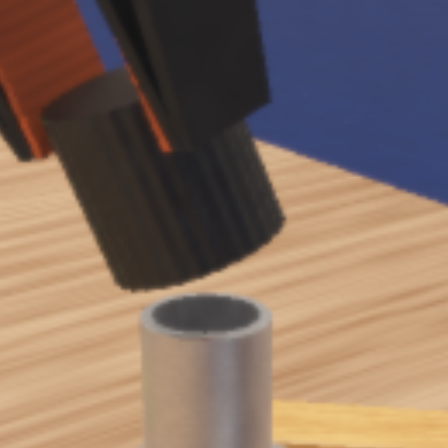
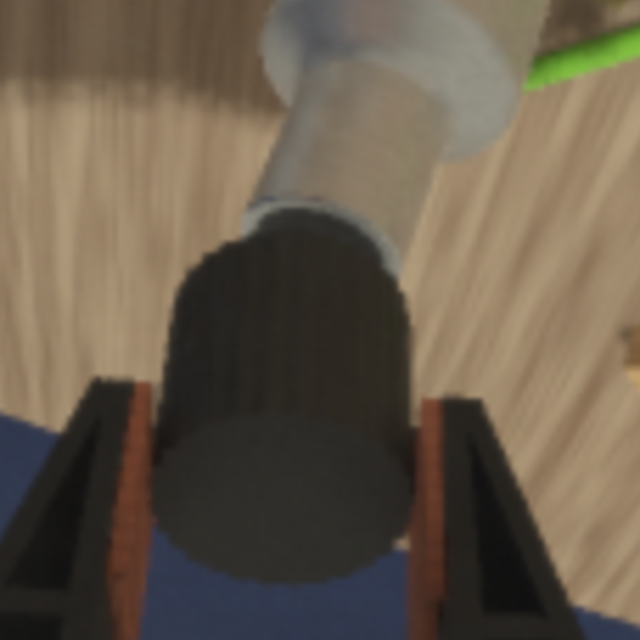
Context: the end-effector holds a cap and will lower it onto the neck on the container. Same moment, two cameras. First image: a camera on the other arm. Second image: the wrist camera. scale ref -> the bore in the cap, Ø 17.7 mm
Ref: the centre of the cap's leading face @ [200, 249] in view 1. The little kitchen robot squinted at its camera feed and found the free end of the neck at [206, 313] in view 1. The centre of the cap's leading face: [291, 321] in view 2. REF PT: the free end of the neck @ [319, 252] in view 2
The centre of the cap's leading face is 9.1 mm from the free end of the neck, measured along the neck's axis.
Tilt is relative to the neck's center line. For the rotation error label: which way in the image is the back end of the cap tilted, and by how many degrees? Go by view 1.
Left, 21.0°
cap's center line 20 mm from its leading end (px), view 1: [138, 105]
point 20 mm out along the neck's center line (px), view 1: [204, 166]
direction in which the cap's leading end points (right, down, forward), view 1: [0.28, 0.86, 0.43]
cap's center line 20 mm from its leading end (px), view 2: [282, 479]
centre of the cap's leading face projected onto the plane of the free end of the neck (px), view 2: [319, 247]
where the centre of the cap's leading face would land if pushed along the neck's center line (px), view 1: [201, 315]
